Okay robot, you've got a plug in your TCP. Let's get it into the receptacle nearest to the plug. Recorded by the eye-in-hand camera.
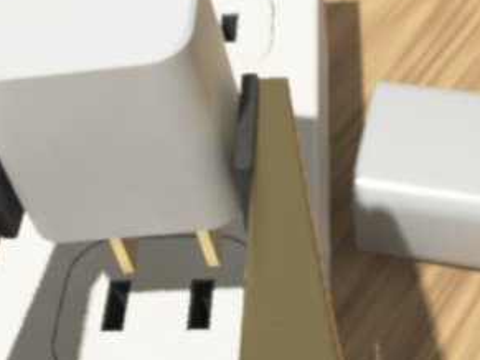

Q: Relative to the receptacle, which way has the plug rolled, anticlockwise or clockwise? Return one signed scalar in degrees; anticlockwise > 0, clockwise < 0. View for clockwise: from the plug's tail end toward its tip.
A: 0
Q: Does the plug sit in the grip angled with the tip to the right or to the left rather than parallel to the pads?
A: Right
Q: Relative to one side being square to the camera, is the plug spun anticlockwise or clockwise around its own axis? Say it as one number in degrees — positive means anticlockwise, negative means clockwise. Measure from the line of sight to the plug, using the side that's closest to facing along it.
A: -24
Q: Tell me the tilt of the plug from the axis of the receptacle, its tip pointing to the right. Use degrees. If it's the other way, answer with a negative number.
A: 5
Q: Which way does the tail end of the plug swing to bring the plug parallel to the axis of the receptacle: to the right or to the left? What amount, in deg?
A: 5 degrees right
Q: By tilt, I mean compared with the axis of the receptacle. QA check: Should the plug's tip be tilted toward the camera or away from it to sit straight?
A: The tip should be tilted 2° away from the camera.
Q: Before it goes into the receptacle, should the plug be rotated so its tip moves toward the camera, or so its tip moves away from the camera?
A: It should be rotated so its tip moves away from the camera.
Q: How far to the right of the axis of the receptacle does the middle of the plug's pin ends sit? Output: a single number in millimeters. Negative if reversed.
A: 4.1
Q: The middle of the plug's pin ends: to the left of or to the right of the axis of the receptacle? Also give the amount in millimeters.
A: 4.1 mm right
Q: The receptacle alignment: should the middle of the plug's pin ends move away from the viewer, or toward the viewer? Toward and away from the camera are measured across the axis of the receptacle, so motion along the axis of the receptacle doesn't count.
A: Toward
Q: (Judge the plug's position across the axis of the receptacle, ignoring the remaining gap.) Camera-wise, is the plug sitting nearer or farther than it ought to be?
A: farther
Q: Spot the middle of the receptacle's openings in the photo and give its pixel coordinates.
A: (158, 304)
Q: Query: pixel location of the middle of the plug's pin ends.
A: (174, 252)
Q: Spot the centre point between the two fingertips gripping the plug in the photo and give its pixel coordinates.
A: (138, 110)
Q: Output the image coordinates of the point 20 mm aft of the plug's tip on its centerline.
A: (139, 162)
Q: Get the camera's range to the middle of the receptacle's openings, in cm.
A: 17.1 cm
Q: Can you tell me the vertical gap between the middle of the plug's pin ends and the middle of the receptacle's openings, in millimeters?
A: 6.9
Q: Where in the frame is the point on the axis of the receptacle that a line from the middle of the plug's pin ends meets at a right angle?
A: (150, 276)
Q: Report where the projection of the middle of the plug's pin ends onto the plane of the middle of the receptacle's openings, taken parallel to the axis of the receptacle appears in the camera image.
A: (181, 280)
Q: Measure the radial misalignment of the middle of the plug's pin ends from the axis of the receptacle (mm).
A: 5.0
